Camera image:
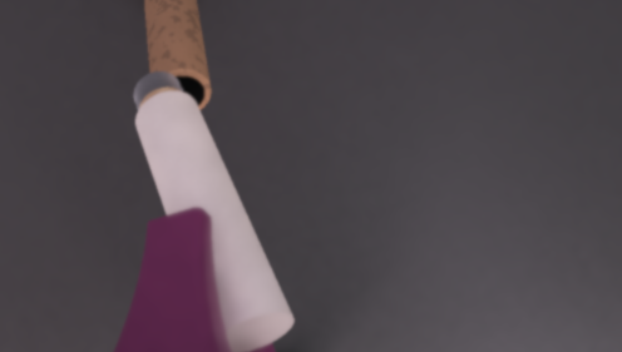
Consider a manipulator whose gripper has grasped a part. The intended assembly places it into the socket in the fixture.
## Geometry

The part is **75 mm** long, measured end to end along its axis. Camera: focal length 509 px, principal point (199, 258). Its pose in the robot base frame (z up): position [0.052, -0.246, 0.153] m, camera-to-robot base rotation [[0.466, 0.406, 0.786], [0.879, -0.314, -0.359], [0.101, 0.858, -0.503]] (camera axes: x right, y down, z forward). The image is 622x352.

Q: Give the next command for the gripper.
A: Swing the part's tail end 12 deg left, pivoting on its leading end. Shift the part 7 mm right and 3 mm away from the camera. Then guide it straight in.
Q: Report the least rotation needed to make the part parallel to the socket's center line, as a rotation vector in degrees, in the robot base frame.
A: [11, -4, 0]
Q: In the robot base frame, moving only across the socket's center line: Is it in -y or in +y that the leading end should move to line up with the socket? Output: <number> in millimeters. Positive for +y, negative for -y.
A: 5
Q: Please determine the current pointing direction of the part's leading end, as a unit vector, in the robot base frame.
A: [-0.06, -0.19, -0.98]
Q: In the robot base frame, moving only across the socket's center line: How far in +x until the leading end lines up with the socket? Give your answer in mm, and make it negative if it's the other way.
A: 6
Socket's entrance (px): (181, 94)
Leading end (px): (156, 90)
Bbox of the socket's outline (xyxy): [158, 75, 205, 112]
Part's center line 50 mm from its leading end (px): (214, 235)
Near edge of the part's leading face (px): (153, 71)
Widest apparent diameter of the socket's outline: 47 px
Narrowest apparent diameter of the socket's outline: 37 px
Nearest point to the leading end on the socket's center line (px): (182, 98)
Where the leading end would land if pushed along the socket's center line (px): (156, 87)
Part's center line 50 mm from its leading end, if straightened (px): (169, 247)
